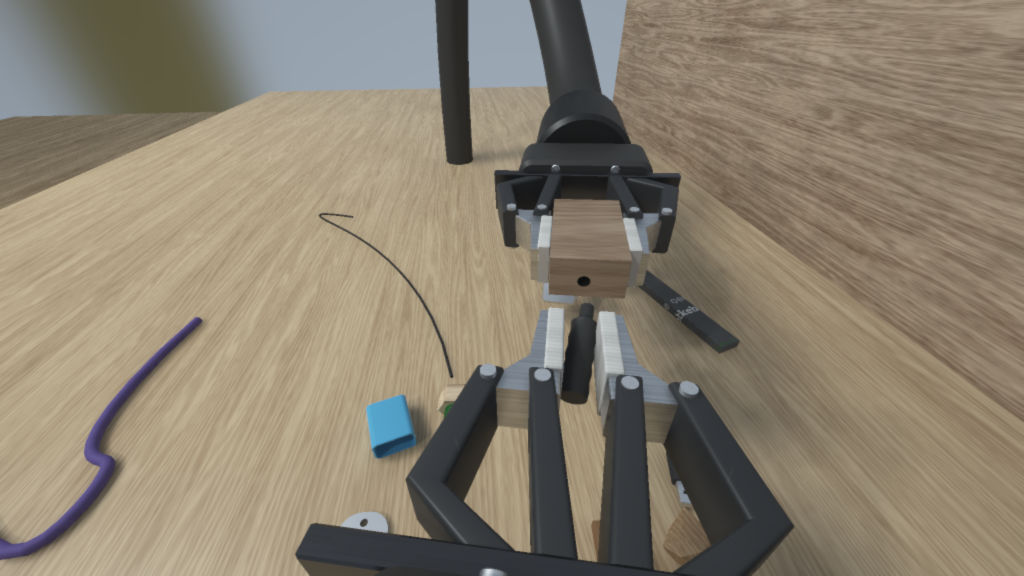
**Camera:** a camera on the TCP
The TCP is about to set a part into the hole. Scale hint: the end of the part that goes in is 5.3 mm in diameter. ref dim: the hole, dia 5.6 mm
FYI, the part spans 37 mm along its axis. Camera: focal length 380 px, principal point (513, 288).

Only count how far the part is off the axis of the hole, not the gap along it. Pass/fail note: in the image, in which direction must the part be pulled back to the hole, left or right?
Left

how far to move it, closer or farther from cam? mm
farther, 2 mm

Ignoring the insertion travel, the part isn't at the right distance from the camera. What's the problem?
It's too close to the camera.

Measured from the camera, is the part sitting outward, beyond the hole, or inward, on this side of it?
Inward

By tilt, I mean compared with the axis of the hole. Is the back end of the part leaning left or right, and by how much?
Left, 9°

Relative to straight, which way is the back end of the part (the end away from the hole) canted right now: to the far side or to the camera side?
Far side

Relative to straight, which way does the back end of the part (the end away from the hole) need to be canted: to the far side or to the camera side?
Camera side
